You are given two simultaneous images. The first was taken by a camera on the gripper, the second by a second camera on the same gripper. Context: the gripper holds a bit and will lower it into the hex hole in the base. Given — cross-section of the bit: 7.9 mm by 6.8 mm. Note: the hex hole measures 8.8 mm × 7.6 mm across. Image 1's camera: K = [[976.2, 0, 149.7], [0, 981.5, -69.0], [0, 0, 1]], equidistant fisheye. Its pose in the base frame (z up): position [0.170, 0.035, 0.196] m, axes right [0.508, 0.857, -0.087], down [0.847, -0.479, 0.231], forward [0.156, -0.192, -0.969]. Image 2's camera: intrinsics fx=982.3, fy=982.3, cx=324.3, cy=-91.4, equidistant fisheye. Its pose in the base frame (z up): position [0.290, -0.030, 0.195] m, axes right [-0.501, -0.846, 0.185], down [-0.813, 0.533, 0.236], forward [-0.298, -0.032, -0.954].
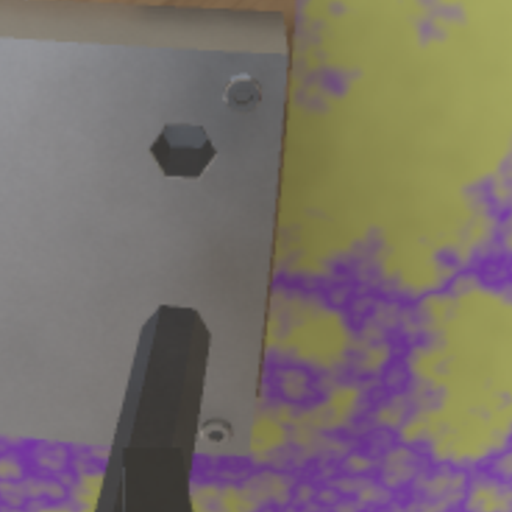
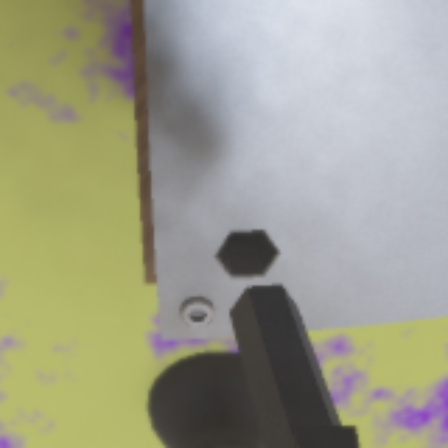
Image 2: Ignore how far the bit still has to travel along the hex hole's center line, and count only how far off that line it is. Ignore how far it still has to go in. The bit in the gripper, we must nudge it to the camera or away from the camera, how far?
Away from the camera, 10 mm.
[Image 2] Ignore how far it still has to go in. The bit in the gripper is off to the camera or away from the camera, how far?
To the camera, 10 mm.
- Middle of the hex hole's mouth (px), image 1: (182, 152)
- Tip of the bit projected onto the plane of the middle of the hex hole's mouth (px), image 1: (188, 217)
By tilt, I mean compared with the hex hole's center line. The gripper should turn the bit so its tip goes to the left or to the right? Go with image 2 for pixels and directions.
So the tip goes to the right.
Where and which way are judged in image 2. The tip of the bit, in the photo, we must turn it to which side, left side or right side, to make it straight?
right
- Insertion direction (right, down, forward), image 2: [-0.18, -0.24, 0.95]
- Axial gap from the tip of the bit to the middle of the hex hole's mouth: 26 mm
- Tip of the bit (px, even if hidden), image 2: (262, 307)
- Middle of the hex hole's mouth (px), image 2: (247, 254)
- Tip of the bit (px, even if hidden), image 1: (176, 328)
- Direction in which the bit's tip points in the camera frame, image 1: [0.14, -0.23, 0.96]
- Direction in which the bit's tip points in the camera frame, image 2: [-0.23, -0.23, 0.94]
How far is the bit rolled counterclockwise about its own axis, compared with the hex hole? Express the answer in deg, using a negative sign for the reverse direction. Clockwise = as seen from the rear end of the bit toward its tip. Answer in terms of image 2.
-2
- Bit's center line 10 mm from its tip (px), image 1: (166, 383)
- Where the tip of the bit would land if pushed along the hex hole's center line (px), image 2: (238, 195)
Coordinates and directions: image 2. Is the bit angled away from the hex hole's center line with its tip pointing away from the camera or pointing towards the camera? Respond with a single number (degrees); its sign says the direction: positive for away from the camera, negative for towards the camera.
0
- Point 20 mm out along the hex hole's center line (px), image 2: (266, 342)
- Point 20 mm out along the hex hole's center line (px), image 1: (172, 229)
